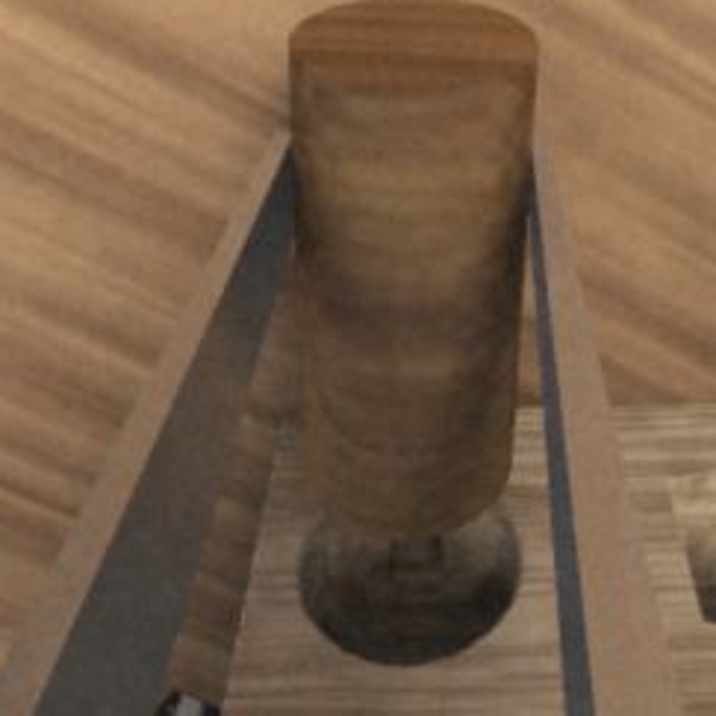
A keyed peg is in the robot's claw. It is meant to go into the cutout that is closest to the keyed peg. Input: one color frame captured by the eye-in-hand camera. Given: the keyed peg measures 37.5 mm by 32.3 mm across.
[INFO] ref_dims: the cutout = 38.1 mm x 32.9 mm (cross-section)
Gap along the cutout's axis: 12.3 mm
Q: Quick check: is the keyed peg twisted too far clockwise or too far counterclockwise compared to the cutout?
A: clockwise
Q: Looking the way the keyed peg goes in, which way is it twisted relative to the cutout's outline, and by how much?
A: Clockwise, 2.1°
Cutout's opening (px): [411, 555]
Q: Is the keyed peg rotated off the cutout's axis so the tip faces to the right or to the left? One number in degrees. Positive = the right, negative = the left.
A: -2.2
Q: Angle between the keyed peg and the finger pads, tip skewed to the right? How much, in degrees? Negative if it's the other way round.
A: -2.2
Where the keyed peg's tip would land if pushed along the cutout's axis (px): [410, 511]
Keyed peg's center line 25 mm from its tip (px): [410, 316]
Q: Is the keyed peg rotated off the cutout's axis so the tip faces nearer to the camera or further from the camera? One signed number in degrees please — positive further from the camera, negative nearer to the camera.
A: 0.3
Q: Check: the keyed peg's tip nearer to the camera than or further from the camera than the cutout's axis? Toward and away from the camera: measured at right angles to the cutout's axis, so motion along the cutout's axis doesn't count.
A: Further
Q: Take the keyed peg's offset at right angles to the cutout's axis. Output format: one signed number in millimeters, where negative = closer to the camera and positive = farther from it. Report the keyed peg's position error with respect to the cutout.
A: 8.0
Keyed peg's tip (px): [408, 450]
